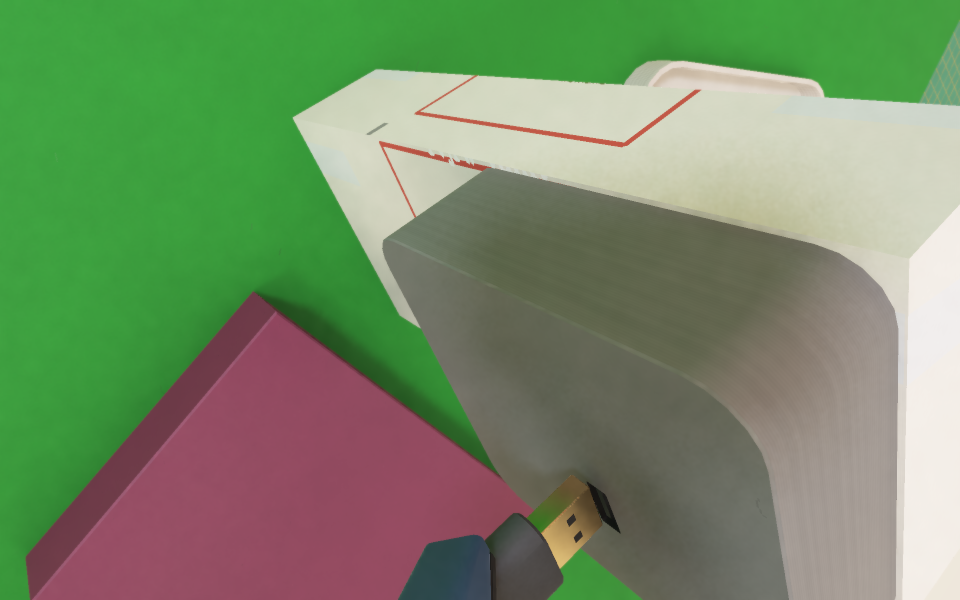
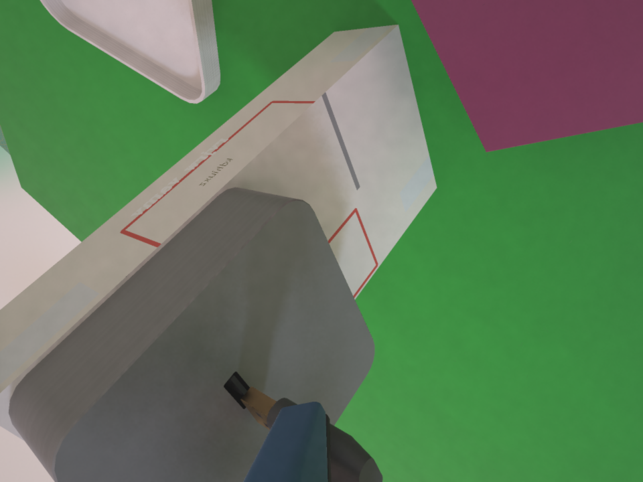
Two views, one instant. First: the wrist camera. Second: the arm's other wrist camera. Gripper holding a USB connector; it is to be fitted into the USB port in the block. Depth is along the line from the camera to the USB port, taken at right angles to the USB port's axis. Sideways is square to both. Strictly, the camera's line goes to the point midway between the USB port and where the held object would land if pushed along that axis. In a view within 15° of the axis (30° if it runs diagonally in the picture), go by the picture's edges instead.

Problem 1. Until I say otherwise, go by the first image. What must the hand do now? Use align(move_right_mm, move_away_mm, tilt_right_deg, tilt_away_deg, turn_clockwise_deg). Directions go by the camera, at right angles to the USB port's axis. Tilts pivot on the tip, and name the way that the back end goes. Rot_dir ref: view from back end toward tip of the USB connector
align(3.0, 4.5, 0, 0, -3)
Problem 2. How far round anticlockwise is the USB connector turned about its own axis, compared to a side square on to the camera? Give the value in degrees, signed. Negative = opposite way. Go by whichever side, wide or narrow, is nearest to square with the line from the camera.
32
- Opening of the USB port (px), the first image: (603, 507)
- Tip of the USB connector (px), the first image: (587, 499)
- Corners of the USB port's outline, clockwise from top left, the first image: (585, 480), (605, 494), (621, 534), (602, 520)
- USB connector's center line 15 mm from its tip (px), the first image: (528, 558)
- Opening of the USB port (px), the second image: (240, 390)
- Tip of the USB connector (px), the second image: (254, 404)
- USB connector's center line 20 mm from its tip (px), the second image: (307, 438)
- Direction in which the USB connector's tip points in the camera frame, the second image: [-0.75, -0.19, 0.63]
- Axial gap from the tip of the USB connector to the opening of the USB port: 2 mm
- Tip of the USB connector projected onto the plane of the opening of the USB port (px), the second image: (248, 400)
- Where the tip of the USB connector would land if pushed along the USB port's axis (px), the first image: (596, 490)
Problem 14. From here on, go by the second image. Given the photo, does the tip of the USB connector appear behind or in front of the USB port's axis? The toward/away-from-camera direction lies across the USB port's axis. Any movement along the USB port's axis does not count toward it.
Behind
